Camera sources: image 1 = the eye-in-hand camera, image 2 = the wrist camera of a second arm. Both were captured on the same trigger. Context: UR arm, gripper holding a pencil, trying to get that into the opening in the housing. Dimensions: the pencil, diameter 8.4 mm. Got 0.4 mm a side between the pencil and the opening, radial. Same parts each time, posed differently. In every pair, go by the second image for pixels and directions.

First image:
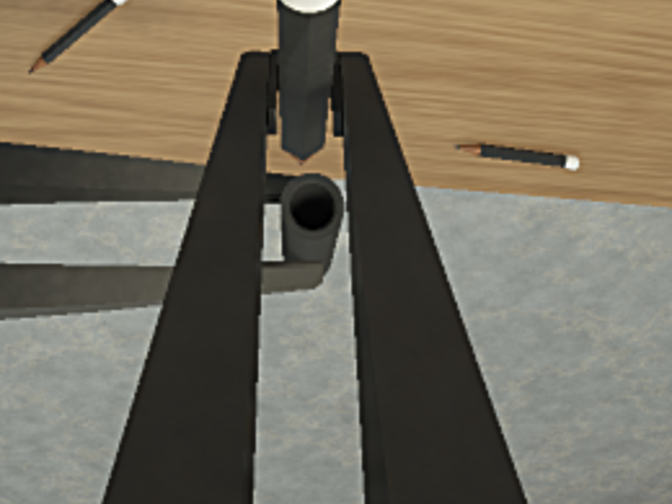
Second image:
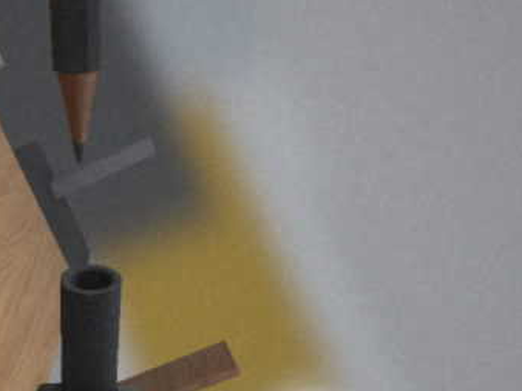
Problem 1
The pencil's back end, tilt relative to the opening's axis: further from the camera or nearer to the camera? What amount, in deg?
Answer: 0 degrees

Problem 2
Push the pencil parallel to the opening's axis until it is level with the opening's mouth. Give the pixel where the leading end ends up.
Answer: (78, 284)

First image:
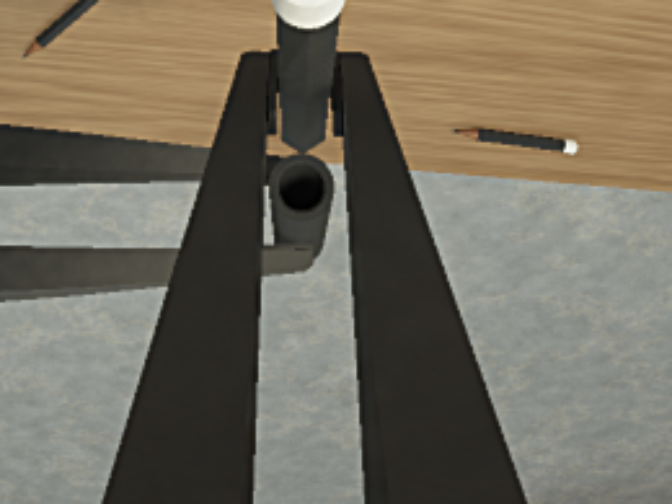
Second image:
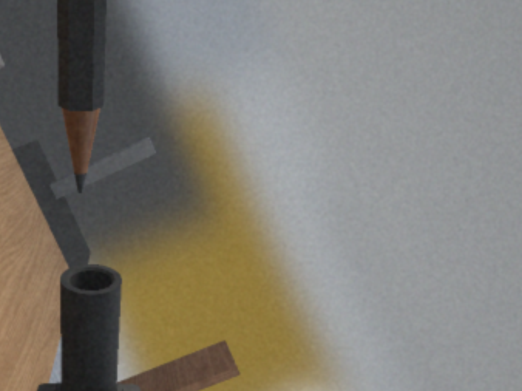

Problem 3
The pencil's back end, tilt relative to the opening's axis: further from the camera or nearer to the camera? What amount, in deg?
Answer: 0 degrees

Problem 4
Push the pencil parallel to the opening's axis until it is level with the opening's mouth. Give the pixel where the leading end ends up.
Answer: (79, 278)
